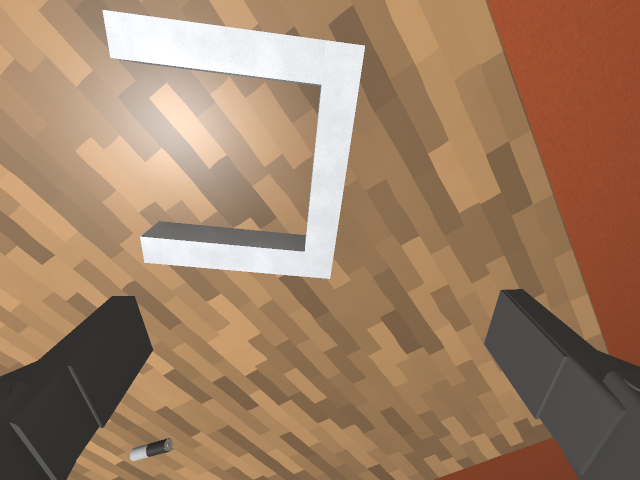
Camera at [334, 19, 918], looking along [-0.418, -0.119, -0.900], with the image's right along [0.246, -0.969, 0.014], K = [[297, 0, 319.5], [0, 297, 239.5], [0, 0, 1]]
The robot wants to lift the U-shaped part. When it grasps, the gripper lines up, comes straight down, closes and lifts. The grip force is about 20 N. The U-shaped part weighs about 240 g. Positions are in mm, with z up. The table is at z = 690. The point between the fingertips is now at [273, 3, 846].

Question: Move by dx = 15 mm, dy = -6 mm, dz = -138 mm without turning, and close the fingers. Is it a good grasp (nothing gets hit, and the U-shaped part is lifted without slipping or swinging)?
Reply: Yes.

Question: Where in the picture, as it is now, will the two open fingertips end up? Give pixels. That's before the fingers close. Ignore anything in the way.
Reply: [255, 174] and [406, 172]

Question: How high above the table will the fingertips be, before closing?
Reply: 18 mm
